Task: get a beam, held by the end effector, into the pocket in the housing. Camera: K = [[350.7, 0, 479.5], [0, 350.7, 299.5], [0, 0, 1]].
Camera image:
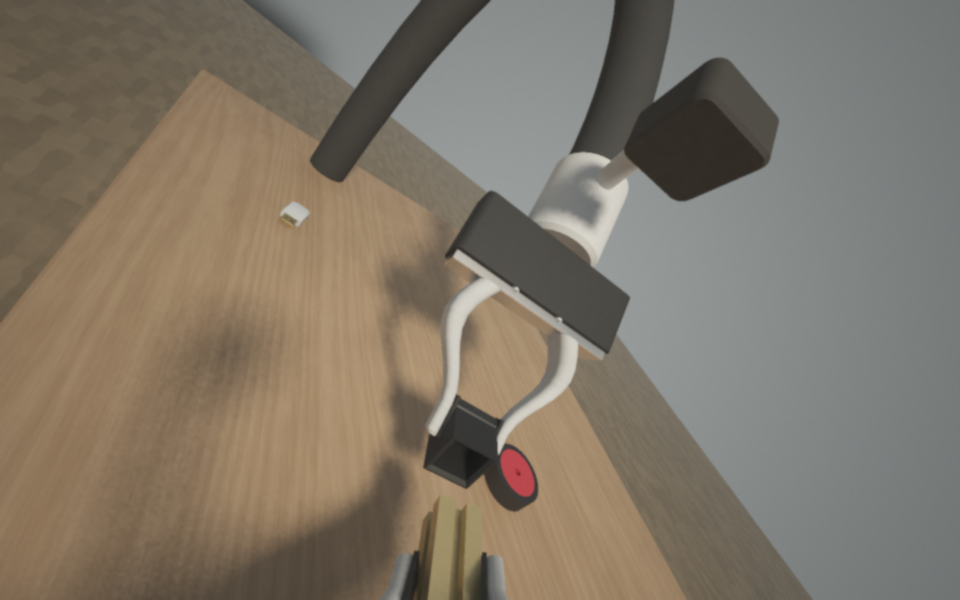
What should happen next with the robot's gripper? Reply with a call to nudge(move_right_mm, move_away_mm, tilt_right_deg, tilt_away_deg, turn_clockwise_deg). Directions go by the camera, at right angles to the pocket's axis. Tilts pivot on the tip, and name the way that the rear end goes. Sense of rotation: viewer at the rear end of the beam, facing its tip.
nudge(2.2, 0.6, 0, 0, 11)
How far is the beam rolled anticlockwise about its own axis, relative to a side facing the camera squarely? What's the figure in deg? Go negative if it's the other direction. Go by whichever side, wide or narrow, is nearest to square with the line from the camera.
-21
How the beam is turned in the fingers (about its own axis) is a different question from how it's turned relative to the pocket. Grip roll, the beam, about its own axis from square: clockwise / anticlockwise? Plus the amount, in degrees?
25 degrees clockwise
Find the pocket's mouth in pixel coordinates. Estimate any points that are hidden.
(460, 464)
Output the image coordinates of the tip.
(452, 514)
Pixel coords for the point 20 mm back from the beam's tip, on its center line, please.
(448, 564)
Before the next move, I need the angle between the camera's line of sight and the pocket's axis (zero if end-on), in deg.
51
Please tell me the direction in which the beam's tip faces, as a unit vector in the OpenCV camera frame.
[0.01, -0.44, 0.90]
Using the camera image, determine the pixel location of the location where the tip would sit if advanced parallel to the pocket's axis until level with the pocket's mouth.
(456, 463)
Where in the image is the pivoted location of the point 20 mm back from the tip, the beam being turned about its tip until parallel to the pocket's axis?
(448, 564)
